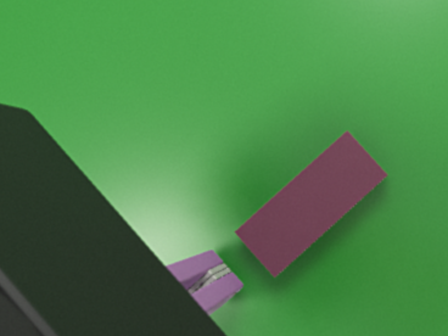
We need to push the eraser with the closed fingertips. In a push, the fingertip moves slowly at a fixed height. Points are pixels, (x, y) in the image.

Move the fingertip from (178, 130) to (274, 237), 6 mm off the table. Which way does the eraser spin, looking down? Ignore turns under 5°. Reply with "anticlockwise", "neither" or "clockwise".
anticlockwise
